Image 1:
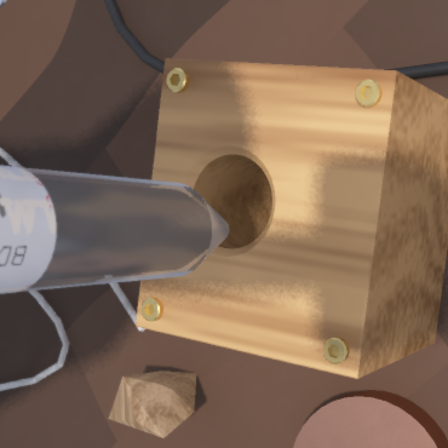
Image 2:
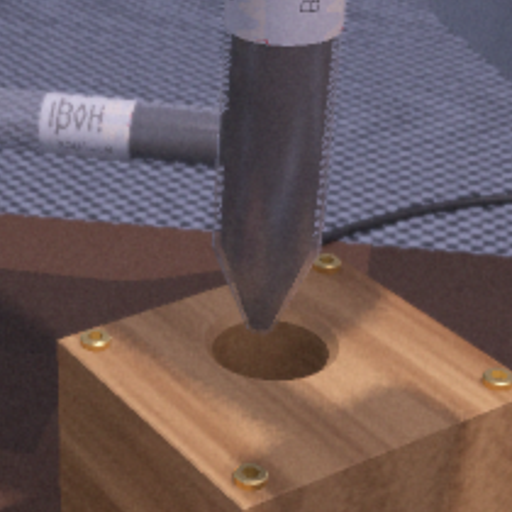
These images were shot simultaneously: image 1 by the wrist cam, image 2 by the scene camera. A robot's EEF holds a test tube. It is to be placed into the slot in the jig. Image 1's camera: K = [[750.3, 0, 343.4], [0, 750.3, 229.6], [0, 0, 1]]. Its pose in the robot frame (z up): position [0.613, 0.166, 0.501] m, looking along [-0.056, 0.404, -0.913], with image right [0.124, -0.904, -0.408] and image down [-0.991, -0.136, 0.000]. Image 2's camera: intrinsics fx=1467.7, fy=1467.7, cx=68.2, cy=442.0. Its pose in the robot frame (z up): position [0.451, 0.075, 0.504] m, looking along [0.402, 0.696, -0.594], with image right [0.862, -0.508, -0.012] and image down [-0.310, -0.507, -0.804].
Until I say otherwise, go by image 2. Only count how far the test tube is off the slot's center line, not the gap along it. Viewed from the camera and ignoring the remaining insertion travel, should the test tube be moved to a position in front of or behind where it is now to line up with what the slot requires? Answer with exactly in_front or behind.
behind
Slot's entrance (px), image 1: (226, 201)
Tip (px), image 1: (220, 229)
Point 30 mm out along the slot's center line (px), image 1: (145, 196)
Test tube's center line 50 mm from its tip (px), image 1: (53, 229)
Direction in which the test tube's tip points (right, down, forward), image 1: [0.41, 0.00, 0.91]
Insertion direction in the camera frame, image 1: [0.41, 0.00, 0.91]
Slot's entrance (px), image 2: (271, 342)
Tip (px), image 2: (259, 327)
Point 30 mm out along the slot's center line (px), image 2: (282, 205)
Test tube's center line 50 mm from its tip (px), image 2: (279, 76)
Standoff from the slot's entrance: 8 mm
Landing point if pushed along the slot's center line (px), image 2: (257, 361)
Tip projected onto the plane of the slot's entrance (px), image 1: (238, 229)

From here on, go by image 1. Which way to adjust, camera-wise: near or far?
Far.
